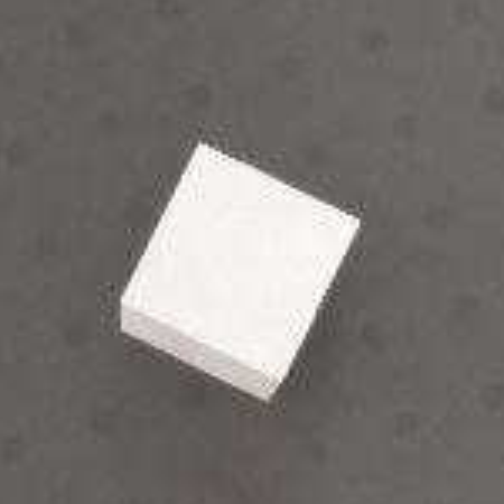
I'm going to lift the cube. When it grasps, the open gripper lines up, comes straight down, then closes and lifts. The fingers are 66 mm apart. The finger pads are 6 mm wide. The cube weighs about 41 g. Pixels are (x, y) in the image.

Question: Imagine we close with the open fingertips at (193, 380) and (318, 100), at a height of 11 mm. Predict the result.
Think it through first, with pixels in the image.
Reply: Way in: clear.
The fingers overlap it by 24 mm from their tips.
Width at the pads: 35 mm
Once gripped, the pads press on it head-on.
Weight: about 41 g
Center of mass: (234, 278), 1 mm horizontally from the middle of where it's gripped
The pads can hold that.
Answer: It's held firmly, and lifts cleanly.
